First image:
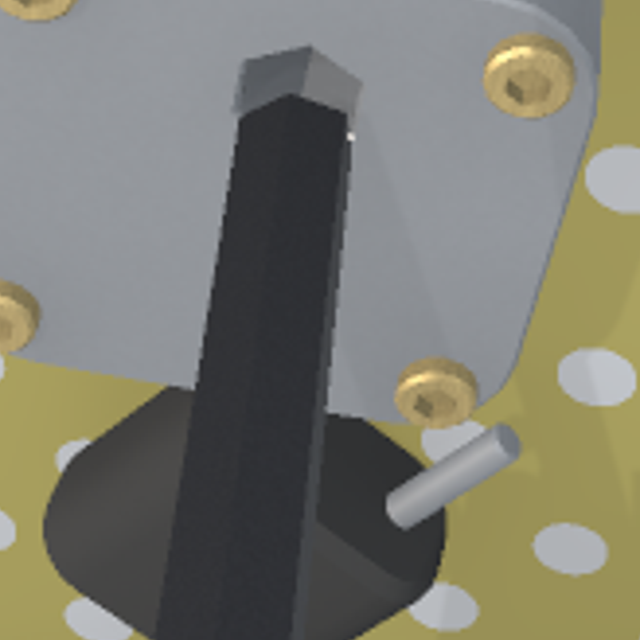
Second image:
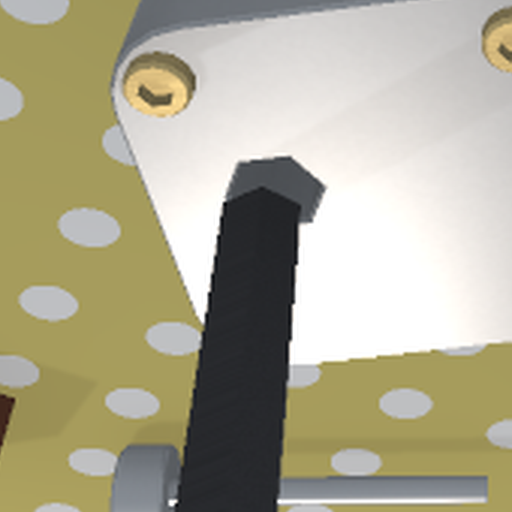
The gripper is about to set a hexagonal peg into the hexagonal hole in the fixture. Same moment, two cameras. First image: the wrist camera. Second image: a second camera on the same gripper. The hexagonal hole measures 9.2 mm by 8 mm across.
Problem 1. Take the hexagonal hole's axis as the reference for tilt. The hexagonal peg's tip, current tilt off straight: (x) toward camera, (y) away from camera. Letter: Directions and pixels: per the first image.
x
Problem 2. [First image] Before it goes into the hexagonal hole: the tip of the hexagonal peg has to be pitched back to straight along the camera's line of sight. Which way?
Away from the lens
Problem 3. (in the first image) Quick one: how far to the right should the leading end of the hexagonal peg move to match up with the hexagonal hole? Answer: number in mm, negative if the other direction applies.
-0.4
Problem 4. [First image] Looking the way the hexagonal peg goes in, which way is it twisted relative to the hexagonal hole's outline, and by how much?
Counterclockwise, 15°
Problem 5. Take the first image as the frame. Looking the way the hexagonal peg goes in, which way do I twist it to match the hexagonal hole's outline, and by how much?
Clockwise, 15°
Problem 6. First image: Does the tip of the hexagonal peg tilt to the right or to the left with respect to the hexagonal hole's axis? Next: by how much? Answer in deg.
left, 4°
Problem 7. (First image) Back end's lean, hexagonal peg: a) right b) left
a
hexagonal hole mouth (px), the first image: (298, 100)
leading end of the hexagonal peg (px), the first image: (296, 131)
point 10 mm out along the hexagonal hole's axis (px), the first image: (274, 200)
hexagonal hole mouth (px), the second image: (275, 193)
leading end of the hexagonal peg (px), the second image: (261, 219)
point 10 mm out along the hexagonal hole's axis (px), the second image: (257, 271)
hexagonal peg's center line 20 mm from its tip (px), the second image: (242, 379)
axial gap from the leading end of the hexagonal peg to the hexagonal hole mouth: 3.9 mm
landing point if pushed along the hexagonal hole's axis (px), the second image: (268, 190)
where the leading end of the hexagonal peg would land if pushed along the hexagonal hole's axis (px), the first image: (305, 95)
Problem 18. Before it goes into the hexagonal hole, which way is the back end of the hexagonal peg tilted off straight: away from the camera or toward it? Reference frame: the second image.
The back end is tilted 6° toward the camera.
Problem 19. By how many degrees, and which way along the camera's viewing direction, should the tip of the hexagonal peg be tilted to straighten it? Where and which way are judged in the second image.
6° toward the camera
